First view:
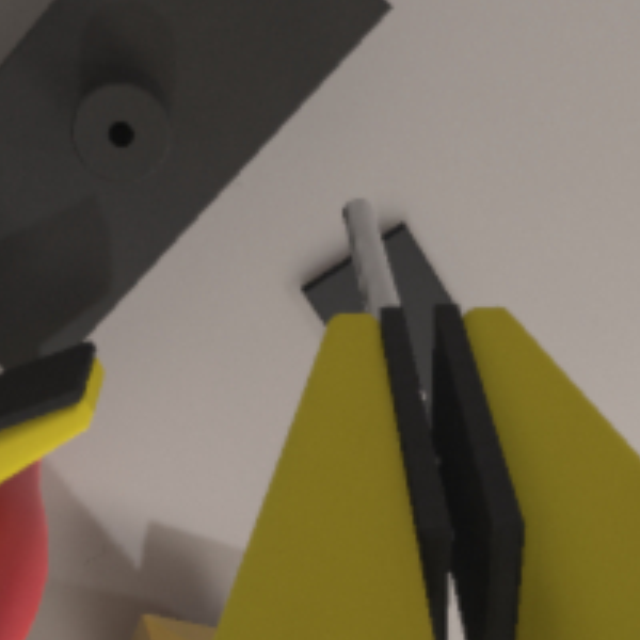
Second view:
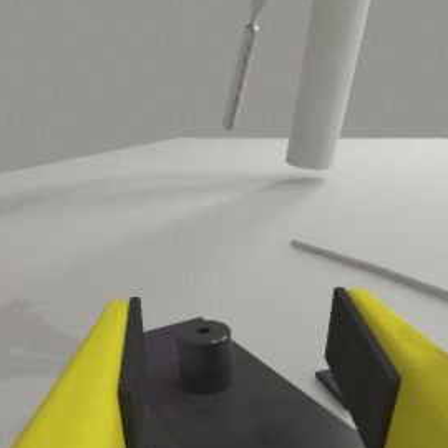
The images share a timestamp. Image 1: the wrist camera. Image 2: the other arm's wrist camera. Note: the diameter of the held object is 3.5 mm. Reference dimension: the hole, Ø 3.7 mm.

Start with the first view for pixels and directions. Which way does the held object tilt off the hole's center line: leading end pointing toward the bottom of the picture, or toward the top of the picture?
Up
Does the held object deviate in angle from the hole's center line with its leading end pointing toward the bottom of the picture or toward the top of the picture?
Up
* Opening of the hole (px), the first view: (120, 134)
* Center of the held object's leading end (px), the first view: (357, 210)
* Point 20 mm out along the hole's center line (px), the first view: (114, 166)
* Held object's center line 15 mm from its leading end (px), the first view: (377, 287)
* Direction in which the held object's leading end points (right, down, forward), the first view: [-0.10, -0.69, 0.72]
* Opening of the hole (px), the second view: (203, 330)
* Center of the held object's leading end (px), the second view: (227, 129)
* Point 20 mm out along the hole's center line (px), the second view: (199, 254)
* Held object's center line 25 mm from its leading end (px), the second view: (255, 15)
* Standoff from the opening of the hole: 44.3 mm
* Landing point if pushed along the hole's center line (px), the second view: (232, 291)
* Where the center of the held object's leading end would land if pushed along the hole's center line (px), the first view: (316, 130)
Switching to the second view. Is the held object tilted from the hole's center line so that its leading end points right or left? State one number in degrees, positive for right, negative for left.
-16
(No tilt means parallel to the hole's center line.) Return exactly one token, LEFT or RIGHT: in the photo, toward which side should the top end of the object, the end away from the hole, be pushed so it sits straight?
LEFT
